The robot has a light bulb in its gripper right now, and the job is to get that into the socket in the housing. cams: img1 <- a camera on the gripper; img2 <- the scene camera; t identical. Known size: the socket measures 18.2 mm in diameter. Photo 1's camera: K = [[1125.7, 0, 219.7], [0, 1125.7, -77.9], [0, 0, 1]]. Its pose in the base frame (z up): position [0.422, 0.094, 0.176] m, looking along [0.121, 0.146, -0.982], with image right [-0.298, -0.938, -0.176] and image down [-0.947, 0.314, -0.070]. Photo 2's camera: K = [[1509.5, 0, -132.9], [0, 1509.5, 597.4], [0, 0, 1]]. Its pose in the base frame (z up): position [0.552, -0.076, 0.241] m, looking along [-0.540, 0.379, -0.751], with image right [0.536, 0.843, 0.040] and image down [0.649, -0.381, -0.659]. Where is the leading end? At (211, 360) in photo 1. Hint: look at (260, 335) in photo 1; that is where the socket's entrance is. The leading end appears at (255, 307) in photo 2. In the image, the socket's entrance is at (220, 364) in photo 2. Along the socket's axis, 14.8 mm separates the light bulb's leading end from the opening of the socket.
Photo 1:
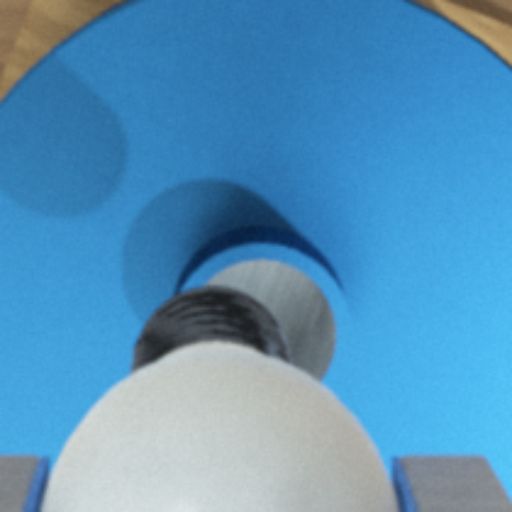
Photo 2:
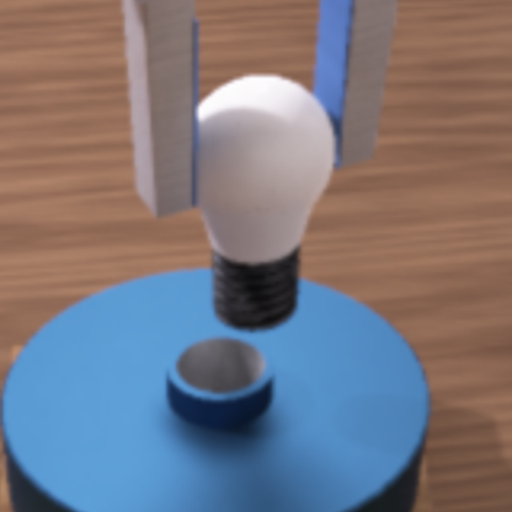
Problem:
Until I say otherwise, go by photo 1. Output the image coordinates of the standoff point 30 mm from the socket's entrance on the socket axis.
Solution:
(272, 453)
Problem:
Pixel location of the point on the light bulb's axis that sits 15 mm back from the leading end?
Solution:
(214, 424)
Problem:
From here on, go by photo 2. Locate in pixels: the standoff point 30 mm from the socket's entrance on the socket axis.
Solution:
(223, 244)
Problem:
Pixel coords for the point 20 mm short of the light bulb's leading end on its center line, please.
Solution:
(256, 223)
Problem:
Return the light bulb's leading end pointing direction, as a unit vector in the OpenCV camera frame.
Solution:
[0.18, 0.67, 0.72]
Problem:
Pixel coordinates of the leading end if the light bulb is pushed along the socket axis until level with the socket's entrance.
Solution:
(252, 365)
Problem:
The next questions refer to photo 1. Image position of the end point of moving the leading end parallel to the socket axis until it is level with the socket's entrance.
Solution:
(212, 312)
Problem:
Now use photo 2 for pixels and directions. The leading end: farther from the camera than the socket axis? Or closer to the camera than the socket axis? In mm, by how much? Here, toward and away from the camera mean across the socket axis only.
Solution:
0.1 mm closer
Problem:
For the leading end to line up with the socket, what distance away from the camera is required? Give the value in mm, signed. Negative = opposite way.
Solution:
+0.1
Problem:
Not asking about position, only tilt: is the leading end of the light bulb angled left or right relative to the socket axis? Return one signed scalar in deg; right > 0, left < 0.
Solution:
+2
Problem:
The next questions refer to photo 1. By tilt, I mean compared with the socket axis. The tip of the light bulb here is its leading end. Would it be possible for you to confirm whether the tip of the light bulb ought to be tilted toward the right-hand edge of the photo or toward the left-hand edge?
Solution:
It ought to be tilted toward the right-hand edge.
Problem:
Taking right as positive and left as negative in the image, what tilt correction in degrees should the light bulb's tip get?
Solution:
2°
